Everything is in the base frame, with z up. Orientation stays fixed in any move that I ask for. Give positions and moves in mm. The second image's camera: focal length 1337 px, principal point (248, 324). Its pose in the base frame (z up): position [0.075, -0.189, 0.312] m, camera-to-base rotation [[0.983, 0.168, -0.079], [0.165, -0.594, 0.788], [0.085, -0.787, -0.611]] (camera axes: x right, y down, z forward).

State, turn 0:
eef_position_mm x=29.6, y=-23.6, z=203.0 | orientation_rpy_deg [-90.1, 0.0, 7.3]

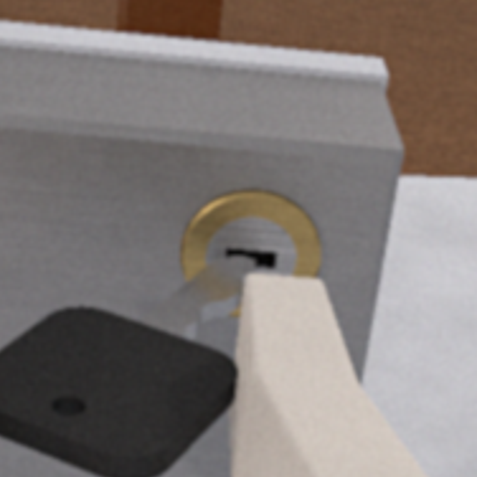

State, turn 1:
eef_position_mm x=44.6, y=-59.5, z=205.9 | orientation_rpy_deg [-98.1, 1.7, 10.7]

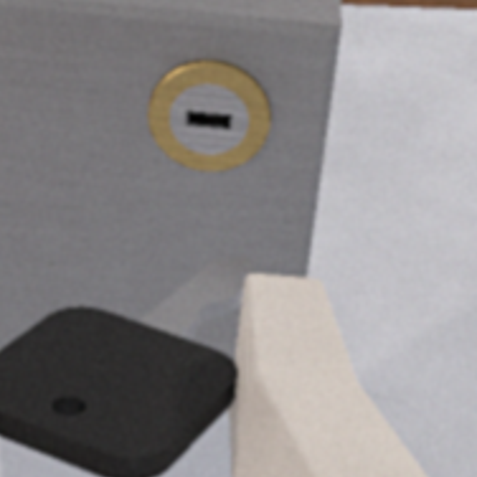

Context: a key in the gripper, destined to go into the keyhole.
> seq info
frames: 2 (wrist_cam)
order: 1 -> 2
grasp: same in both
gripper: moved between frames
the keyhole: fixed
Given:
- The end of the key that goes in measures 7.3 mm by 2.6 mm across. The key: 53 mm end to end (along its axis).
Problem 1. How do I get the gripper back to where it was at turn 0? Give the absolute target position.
x=29.6, y=-23.6, z=203.0

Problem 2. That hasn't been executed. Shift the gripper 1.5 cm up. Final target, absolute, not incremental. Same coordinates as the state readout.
x=44.6, y=-59.5, z=220.9
